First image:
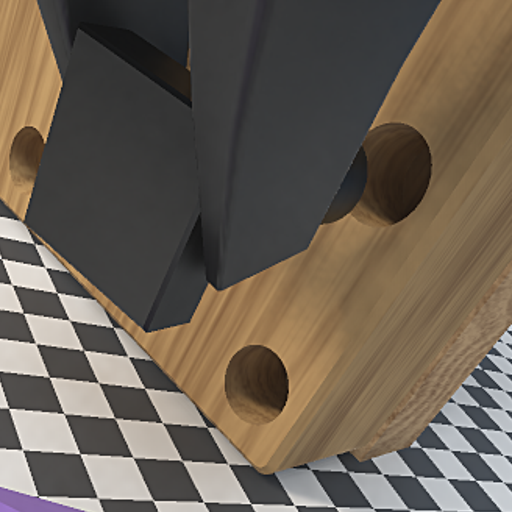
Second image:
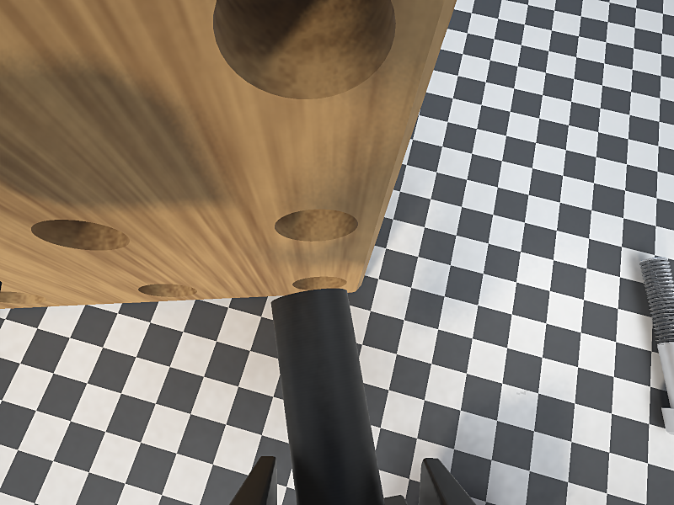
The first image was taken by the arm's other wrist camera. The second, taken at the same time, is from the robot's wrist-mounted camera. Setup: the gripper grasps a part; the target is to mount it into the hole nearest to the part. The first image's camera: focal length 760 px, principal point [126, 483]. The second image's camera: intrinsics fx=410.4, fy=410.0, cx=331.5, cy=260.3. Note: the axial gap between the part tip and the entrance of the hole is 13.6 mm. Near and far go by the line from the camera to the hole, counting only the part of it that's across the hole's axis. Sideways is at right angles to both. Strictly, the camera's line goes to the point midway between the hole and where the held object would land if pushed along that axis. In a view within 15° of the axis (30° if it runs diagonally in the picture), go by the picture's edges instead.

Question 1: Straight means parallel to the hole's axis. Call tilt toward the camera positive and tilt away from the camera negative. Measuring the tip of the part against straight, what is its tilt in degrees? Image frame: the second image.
+3°
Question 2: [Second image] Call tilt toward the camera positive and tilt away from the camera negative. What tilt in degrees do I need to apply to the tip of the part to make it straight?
-3°
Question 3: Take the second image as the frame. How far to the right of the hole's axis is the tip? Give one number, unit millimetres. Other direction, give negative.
-1.9
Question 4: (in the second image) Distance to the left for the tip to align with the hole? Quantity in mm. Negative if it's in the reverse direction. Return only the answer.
-1.9
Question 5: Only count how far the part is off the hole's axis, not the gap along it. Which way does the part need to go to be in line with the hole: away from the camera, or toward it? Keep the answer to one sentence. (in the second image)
It needs to go toward the camera.
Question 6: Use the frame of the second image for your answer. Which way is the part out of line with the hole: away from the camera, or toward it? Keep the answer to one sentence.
It is out of line away from the camera.
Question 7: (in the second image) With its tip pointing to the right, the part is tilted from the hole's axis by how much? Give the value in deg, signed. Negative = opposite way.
-7
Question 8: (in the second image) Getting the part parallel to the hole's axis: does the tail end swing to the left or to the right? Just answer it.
left
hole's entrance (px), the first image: [384, 176]
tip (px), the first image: [324, 175]
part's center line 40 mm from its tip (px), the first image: [159, 181]
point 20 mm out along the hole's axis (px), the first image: [316, 164]
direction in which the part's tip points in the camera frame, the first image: [0.68, -0.29, 0.68]
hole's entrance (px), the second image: [316, 226]
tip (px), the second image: [309, 297]
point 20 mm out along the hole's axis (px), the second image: [320, 329]
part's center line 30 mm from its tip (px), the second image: [335, 468]
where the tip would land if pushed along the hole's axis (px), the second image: [307, 231]
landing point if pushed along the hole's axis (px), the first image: [369, 182]
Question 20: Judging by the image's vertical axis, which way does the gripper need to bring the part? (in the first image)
Up
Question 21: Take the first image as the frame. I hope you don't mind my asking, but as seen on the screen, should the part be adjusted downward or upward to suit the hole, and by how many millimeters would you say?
Upward, 1.3 mm
